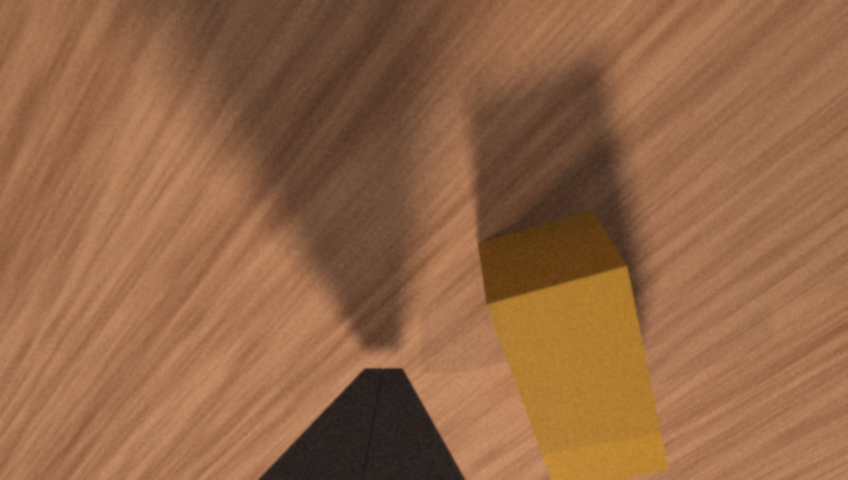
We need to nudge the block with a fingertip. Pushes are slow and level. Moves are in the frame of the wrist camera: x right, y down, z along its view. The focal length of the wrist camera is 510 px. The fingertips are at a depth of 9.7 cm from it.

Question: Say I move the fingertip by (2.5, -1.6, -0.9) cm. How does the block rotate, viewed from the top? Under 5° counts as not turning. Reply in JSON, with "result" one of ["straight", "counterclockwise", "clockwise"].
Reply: {"result": "clockwise"}
